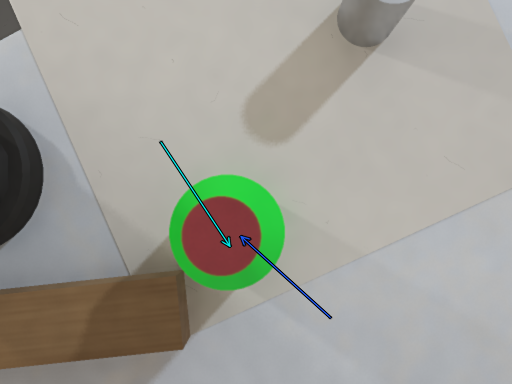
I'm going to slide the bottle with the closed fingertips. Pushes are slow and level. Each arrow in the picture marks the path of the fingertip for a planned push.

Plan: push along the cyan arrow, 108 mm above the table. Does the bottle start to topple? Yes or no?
Yes
